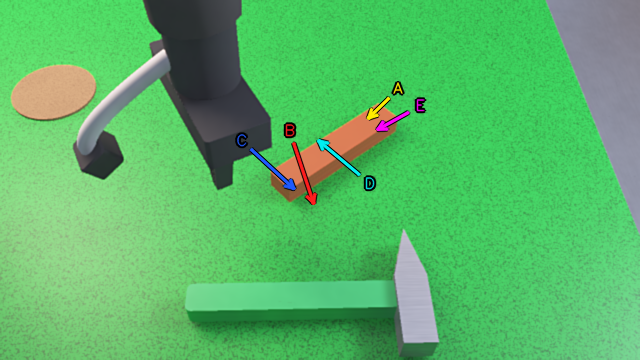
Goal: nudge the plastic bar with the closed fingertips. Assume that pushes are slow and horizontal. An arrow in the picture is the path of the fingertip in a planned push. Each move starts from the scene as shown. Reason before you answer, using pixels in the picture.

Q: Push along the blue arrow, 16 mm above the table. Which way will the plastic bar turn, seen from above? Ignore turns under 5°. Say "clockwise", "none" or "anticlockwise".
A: Center of mass: (336, 150)
Path: (251, 149) to (293, 188)
Looking along the push, its line passes 74 mm right of the center of mass.
Pushing on the right turns it counterclockwise.
Answer: anticlockwise

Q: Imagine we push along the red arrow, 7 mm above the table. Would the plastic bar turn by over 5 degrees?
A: Center of mass: (336, 150)
Path: (293, 143) to (313, 203)
Looking along the push, its line passes 43 mm right of the center of mass.
Pushing on the right turns it counterclockwise.
Answer: Yes
